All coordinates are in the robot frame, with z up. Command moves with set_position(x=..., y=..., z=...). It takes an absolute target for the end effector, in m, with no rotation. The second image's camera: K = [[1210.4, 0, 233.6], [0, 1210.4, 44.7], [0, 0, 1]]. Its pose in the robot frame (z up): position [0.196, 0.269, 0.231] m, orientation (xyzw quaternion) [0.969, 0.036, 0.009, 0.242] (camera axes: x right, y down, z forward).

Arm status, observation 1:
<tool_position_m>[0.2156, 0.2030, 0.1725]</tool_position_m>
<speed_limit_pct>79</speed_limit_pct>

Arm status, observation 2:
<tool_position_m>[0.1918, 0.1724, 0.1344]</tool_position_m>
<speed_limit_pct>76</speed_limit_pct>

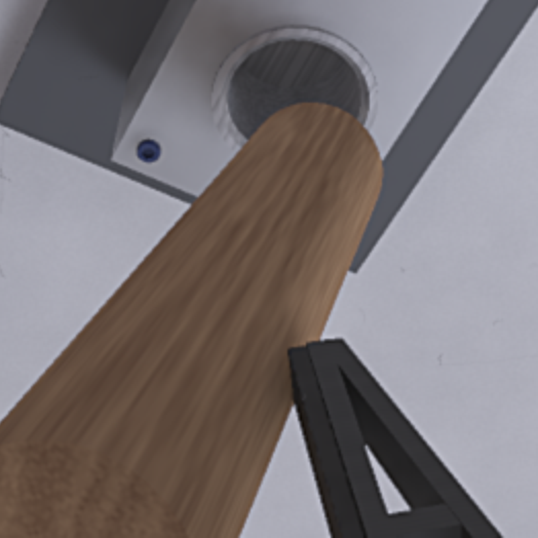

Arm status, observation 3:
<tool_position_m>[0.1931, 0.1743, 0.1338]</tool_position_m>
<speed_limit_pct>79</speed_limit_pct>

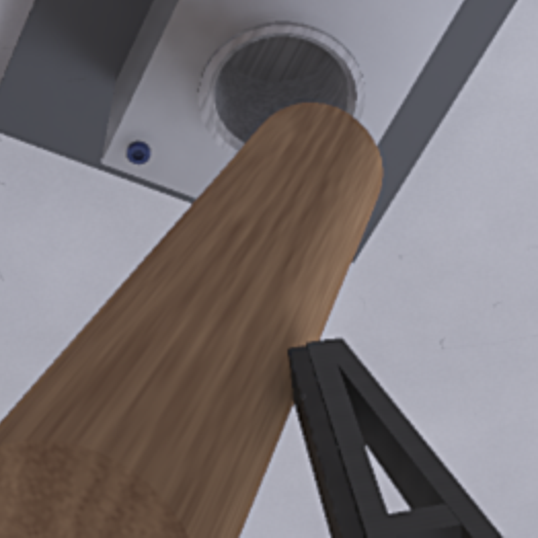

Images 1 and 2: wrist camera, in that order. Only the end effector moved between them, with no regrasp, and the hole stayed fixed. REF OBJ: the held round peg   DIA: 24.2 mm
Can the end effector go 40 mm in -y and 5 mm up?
set_position(x=0.1931, y=0.1343, z=0.1388)
